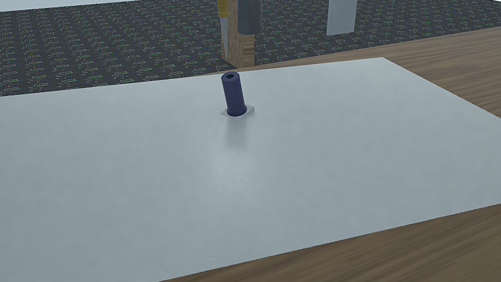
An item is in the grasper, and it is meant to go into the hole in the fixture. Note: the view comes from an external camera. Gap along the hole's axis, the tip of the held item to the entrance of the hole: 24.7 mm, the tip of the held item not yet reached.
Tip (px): (226, 57)
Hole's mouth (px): (230, 76)
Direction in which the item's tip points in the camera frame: [0.04, 0.83, 0.56]
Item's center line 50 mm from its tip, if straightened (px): (218, 18)
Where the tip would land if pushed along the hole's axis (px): (230, 75)
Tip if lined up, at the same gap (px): (226, 58)
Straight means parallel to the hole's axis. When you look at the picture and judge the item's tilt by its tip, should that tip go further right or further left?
The tip should go further right.
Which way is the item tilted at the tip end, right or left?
Left
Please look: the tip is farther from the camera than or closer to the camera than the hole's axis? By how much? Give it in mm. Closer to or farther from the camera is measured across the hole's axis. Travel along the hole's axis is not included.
Hard to tell from this view: somewhere between 0.0 mm and 11.0 mm farther. I'd look again from closer, or from another side.
